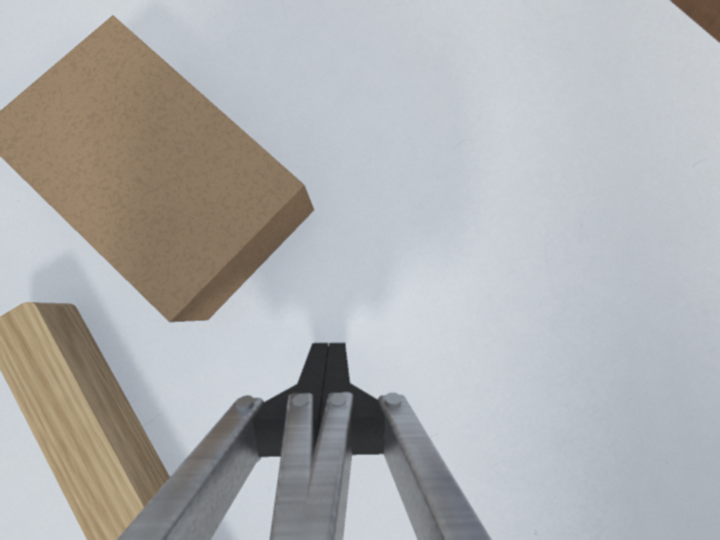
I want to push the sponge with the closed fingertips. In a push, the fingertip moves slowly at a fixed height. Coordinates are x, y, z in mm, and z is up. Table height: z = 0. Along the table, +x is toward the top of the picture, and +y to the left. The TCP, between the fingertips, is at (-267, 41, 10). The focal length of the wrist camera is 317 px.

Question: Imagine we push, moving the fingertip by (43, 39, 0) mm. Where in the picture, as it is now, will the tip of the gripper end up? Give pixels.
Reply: (233, 246)

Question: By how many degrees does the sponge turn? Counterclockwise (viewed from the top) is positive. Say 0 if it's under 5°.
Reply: 0
